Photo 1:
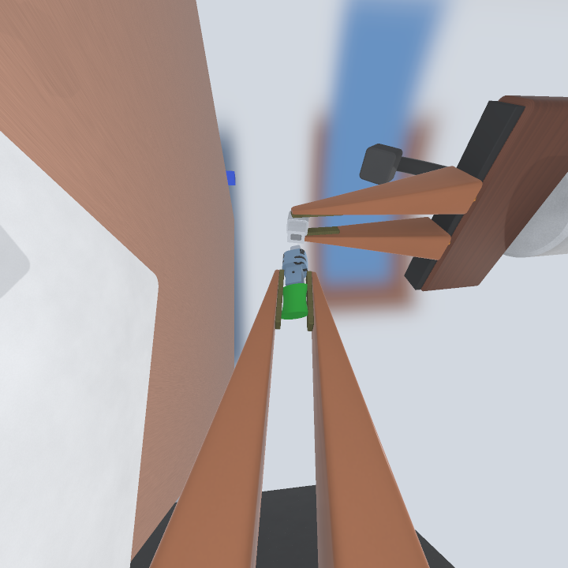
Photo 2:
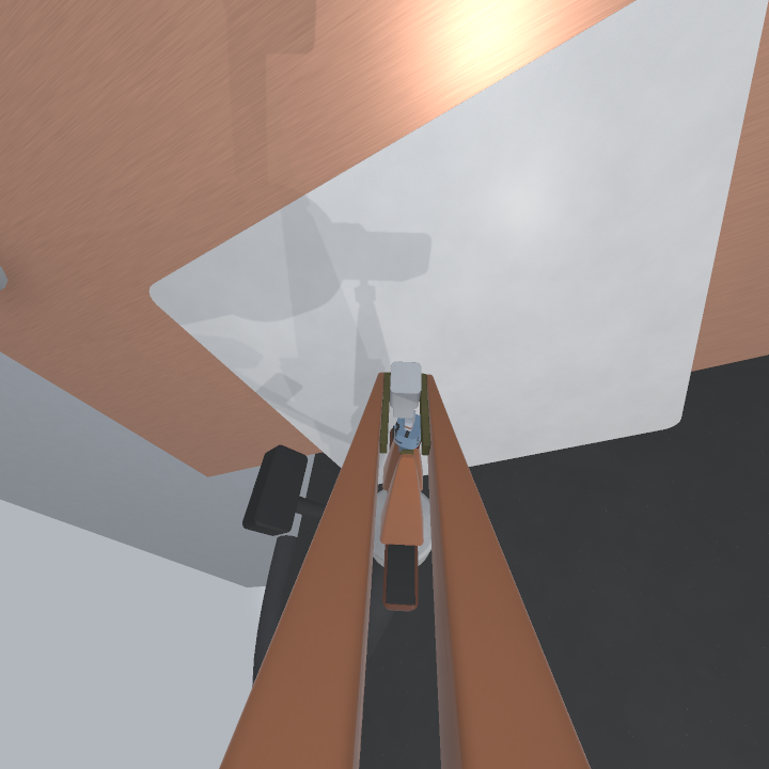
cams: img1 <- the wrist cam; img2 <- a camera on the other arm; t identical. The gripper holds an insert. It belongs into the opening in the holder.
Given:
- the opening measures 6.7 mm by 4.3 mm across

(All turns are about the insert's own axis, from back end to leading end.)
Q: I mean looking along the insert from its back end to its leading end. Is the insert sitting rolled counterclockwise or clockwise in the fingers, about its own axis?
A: counterclockwise
